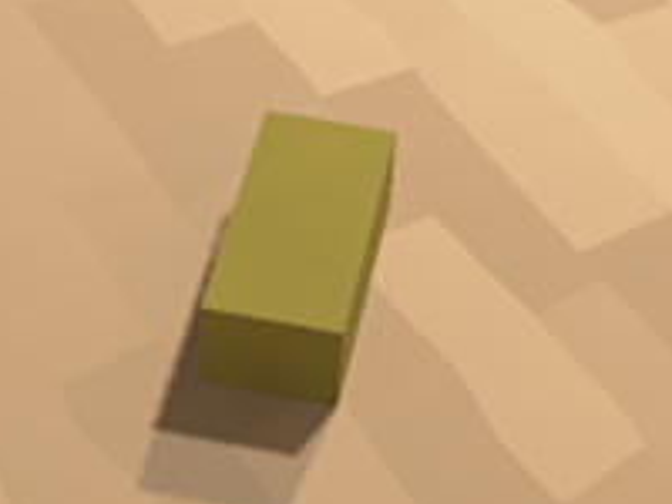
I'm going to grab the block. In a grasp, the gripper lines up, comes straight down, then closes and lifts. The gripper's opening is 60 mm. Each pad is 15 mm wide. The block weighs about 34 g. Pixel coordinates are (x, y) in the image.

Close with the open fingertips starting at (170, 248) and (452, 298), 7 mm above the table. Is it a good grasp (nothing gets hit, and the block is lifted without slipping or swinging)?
Yes
